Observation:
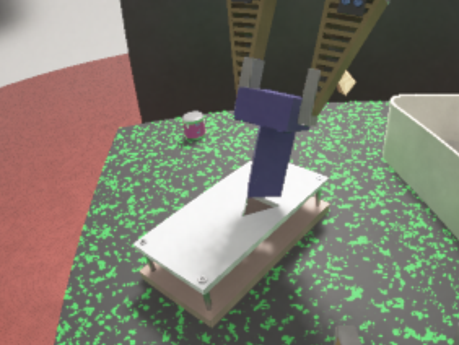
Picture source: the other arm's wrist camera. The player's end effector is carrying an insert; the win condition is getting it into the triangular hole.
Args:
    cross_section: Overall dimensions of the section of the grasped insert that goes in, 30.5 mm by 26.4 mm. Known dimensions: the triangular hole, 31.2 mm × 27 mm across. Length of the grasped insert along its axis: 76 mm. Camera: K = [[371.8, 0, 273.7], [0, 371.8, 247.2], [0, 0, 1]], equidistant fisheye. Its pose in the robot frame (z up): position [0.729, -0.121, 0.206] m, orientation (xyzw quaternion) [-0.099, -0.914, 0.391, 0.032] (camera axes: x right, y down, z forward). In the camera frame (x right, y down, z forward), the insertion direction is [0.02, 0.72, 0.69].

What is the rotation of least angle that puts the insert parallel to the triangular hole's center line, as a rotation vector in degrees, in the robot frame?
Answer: [-15, 16, 0]
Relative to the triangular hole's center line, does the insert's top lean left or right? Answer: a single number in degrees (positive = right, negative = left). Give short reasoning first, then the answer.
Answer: Bottom at [258, 193]
50 mm back along its center line: [271, 128]
If it were straight, that would be at [255, 133]
The difference has a component of 17.0 px right
At about 1.45 px/mm, that's 17.0 / 1.45 = 11.7 mm
Its top leans asin(11.7 / 50) = 14° that way, so its bottom points left
=> 14
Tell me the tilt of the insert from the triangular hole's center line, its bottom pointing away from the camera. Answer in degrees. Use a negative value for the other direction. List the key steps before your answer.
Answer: If it were straight, the insert would be seen about 55° from end-on
It's seen about 72° from end-on
Its top leans 72 - 55 = 17° farther from the camera, so its bottom points closer to the camera
=> -17
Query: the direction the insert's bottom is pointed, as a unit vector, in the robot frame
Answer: [0.27, 0.25, -0.93]
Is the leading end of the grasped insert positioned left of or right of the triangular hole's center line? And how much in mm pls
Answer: 1.6 mm right
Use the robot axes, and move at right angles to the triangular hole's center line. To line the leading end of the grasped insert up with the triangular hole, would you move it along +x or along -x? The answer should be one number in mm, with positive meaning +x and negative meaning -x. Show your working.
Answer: Move right ≈ -1.6 mm, along [-0.99, 0.14, 0.00]
Move farther from the camera ≈ -1.2 mm, along [-0.14, -0.99, 0.00]
x: -1.6 × -0.99 + -1.2 × -0.14 = 1.8 mm
=> 1.8
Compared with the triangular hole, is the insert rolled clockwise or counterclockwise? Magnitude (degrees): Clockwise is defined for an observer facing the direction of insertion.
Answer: 8° counterclockwise
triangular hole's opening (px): [257, 203]
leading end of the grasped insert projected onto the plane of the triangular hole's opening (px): [259, 202]
